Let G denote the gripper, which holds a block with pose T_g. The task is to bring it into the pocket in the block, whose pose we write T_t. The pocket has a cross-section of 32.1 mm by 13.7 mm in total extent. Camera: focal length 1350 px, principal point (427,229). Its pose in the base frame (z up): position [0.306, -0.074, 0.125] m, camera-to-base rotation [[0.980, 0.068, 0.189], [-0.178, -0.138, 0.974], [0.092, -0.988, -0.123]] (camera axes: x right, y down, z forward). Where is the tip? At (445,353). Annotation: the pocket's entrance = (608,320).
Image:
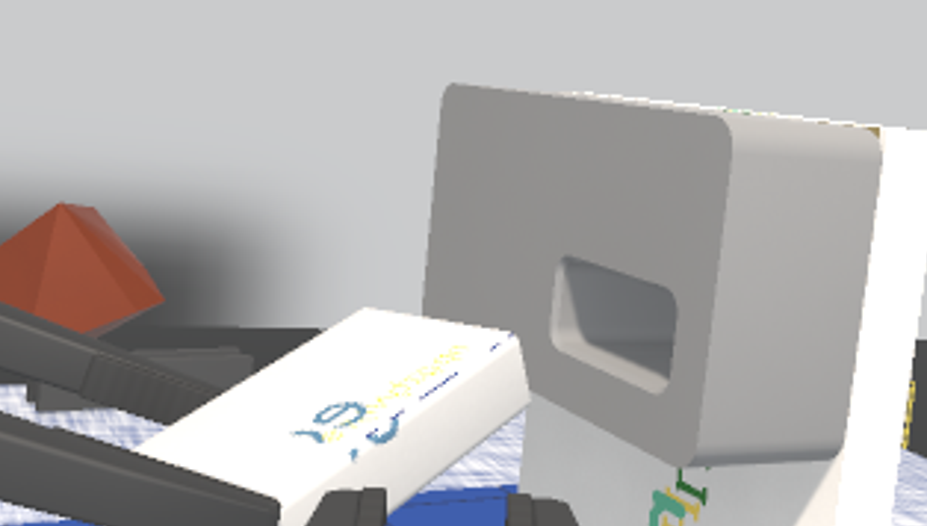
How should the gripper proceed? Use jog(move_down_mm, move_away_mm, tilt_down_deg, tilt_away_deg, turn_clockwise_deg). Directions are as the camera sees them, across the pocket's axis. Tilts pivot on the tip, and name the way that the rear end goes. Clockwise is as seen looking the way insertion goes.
jog(-4.7, 3.4, -25, 19, 0)
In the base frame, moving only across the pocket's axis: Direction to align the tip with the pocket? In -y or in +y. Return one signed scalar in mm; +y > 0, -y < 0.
+4.2
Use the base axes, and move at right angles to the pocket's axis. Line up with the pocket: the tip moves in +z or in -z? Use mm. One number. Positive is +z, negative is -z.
+3.8
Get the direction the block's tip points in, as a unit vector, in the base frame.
[0.74, 0.58, 0.35]
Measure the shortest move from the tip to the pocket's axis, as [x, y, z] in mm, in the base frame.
[-1.1, 4.2, 3.8]
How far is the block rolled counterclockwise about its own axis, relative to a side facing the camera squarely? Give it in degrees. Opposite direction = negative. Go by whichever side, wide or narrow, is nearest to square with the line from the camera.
-32
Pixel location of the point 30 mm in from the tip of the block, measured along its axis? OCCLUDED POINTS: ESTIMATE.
(292,458)
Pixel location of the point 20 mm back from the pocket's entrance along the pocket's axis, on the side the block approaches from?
(492,320)
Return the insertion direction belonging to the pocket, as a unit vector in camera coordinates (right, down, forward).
[0.90, 0.03, 0.42]
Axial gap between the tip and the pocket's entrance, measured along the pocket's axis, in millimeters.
29.4 mm
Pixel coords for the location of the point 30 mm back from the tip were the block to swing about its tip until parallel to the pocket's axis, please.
(239,355)
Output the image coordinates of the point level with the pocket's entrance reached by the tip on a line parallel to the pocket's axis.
(621,352)
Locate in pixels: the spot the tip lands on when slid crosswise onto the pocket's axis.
(434,320)
